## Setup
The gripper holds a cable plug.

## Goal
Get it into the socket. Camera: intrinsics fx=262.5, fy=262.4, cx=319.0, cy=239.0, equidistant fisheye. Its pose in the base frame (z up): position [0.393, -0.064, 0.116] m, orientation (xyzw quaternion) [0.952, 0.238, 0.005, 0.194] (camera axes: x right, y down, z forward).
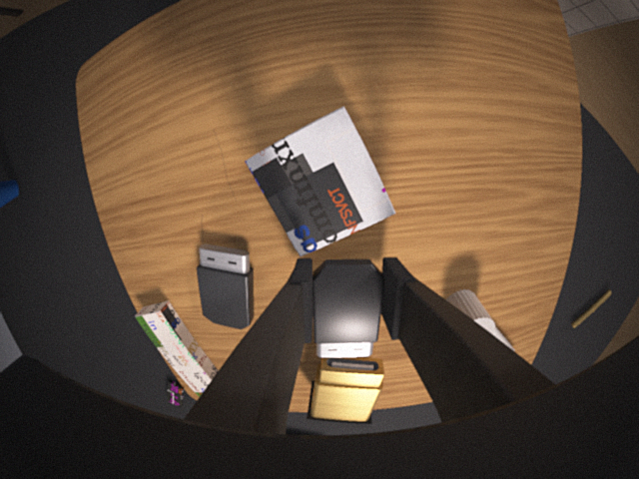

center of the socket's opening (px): [353, 364]
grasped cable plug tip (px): [344, 353]
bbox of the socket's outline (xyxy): [327, 358, 379, 370]
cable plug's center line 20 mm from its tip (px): [346, 320]
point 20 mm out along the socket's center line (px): [360, 337]
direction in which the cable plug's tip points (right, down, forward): [0.01, 0.96, 0.27]
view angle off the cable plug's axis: 49.5 degrees
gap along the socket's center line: 9.9 mm
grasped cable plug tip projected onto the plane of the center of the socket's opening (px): [341, 365]

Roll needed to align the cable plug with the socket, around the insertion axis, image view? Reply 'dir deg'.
cw 4.1

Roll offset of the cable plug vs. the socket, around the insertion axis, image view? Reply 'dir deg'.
ccw 4.1

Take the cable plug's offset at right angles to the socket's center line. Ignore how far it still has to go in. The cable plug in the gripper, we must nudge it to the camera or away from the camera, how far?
Away from the camera, 2.7 mm.

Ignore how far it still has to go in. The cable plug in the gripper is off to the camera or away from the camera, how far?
To the camera, 2.7 mm.

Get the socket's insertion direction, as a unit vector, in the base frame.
[0.37, -0.93, 0.00]

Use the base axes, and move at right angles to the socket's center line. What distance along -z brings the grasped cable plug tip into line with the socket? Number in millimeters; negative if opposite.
+1.6

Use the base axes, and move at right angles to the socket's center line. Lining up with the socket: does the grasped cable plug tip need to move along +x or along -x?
+x

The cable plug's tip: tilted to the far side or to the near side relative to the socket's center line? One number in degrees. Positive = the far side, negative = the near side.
-4.9

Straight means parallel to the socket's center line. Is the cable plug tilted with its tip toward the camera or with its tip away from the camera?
It's tilted 4.9° with its tip toward the camera.

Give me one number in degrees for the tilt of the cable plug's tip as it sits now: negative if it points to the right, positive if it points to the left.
-7.2°

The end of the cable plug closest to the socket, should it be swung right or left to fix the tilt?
It should be swung left.

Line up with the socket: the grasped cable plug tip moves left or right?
right
